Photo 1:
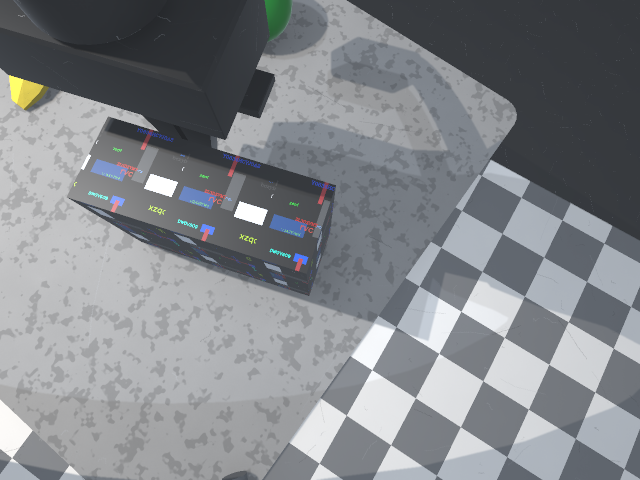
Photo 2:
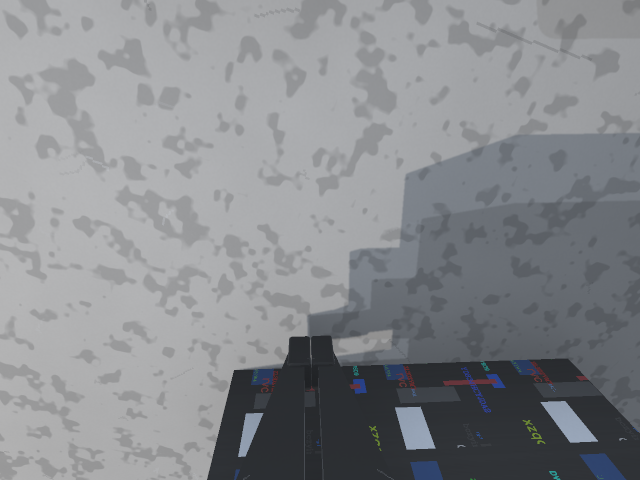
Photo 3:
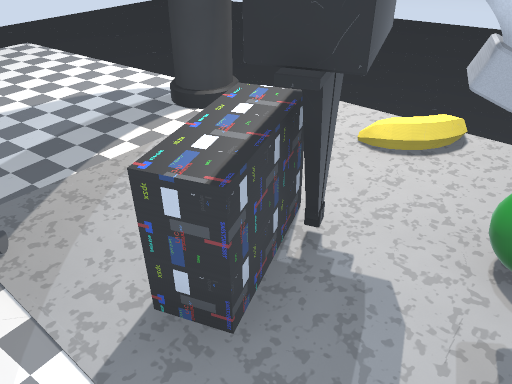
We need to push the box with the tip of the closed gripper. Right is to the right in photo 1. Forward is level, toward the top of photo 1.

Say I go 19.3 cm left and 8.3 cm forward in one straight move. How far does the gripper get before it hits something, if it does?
About 15.0 cm
